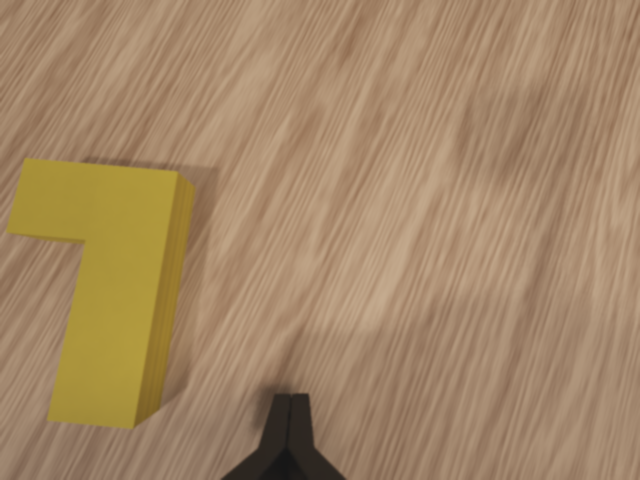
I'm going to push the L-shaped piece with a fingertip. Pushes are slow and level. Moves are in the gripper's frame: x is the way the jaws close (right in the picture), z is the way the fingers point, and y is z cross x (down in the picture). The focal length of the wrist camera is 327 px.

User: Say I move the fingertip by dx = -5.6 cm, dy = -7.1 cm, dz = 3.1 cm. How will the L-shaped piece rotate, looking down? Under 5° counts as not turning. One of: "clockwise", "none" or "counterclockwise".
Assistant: counterclockwise
